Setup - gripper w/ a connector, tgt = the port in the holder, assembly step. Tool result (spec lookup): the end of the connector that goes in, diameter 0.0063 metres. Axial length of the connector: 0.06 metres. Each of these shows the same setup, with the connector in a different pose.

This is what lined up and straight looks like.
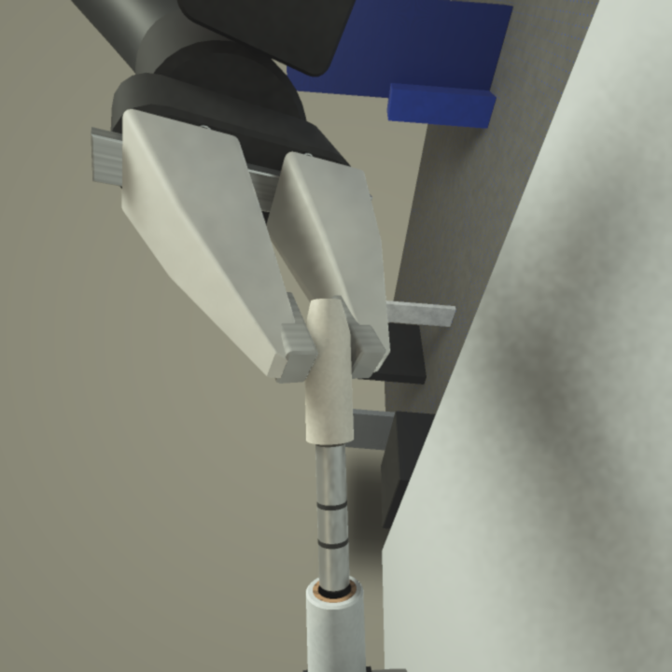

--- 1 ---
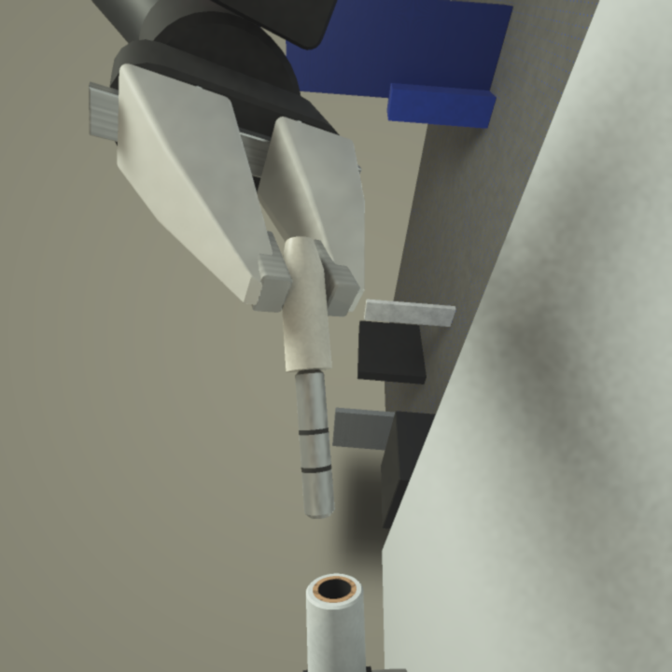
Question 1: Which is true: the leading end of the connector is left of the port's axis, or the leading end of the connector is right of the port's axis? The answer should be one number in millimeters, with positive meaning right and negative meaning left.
-2.6
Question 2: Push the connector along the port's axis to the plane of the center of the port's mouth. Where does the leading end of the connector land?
(322,593)
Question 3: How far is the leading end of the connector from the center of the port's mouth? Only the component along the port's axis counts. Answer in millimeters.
15.4 mm

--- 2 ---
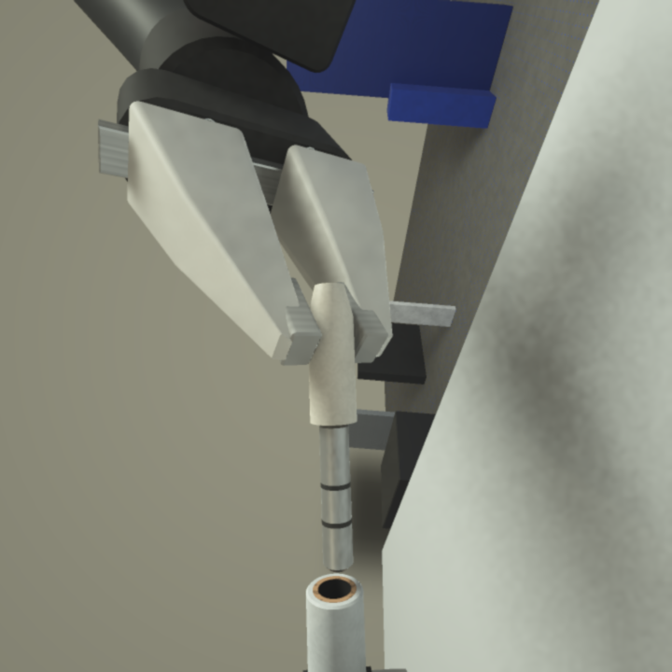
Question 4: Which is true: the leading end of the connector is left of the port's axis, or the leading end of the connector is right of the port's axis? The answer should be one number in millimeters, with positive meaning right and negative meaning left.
0.9
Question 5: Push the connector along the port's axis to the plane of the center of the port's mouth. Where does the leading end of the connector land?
(338,586)
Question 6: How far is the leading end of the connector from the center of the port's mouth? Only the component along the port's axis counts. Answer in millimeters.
4.0 mm

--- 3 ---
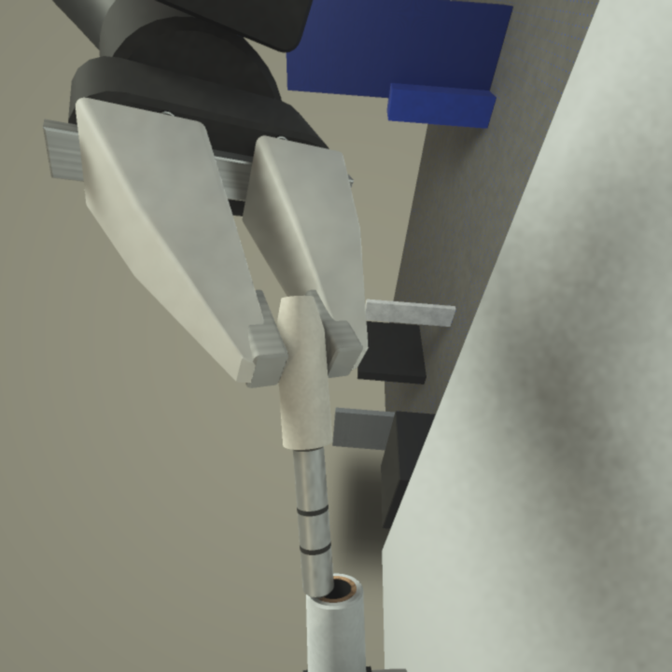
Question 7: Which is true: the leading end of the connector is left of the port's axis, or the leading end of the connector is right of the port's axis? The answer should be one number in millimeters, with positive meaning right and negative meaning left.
-3.2
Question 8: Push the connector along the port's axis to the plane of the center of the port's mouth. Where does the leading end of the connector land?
(318,594)
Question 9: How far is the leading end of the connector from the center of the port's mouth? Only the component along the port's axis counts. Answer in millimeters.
0.7 mm

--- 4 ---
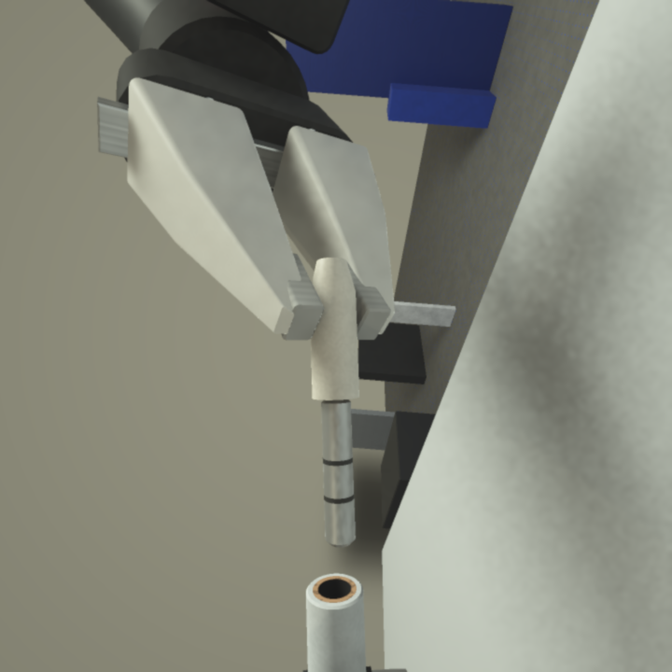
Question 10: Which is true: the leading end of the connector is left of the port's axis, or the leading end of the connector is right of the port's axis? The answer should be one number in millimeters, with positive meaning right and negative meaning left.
1.5
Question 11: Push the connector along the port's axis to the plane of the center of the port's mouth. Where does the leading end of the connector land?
(341,588)
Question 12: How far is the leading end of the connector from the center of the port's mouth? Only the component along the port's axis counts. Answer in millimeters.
9.2 mm

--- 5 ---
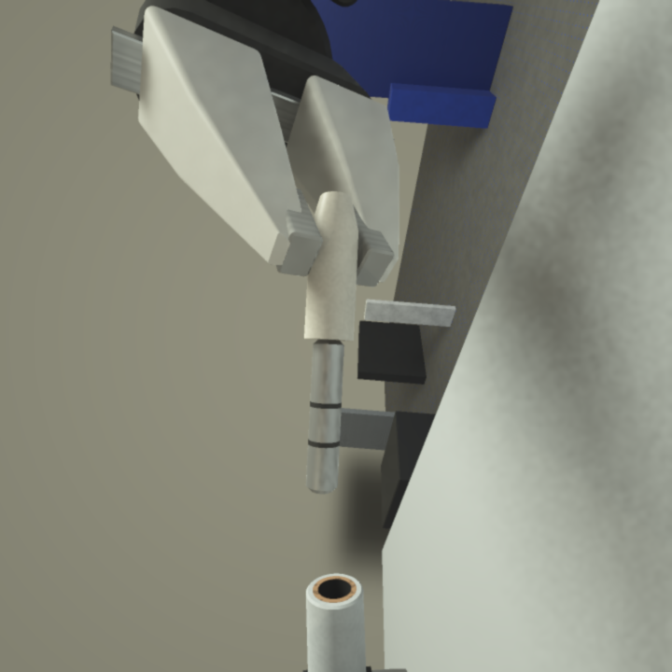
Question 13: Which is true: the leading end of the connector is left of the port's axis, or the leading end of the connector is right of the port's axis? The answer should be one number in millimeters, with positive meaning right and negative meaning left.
-2.1
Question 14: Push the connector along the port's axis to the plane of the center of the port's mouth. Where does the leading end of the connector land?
(324,602)
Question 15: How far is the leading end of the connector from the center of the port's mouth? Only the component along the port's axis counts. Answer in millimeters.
21.4 mm

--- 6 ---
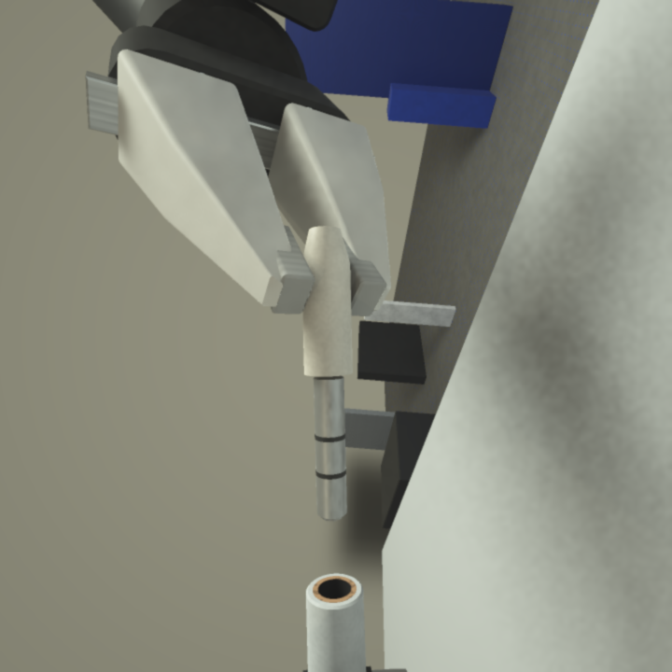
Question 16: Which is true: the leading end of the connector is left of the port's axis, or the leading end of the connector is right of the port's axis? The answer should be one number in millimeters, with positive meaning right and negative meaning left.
-0.1
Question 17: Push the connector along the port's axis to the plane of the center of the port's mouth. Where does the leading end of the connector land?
(334,588)
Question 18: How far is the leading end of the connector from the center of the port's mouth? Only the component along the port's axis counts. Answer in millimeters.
14.6 mm
